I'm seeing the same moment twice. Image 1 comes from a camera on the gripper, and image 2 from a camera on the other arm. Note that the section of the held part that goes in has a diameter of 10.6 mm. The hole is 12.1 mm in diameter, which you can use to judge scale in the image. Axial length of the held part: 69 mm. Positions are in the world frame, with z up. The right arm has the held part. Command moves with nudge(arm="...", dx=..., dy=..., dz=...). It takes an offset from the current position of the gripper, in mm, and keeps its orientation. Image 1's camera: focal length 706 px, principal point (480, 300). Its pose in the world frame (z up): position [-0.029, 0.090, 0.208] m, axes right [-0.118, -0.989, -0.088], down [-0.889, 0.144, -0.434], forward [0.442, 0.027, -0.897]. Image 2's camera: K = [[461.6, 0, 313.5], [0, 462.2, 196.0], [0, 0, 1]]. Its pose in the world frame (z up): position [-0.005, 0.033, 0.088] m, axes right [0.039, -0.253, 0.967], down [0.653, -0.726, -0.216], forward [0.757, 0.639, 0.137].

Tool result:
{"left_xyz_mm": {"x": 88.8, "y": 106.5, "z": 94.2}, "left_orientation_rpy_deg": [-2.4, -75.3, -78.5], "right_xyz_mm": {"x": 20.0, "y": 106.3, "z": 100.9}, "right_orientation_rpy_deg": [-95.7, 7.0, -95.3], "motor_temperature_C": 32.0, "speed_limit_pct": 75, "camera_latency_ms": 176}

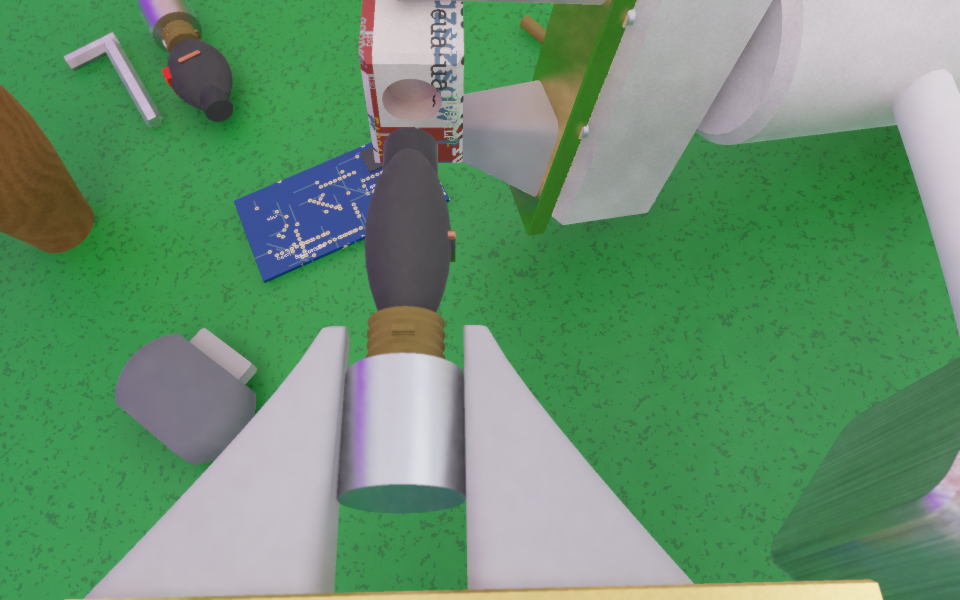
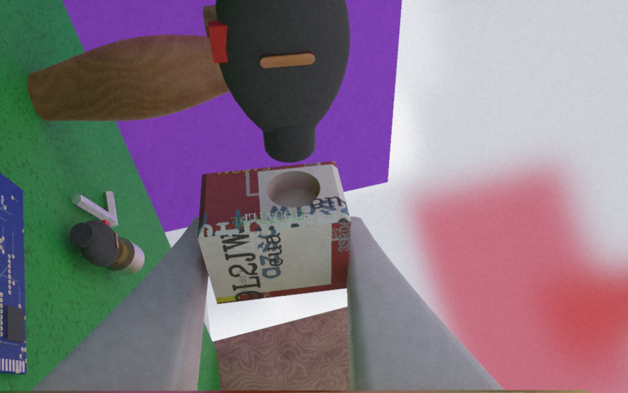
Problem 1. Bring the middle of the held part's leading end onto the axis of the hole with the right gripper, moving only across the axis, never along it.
nudge(arm="right", dx=0.0, dy=0.0, dz=0.0)
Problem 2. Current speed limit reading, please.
75%
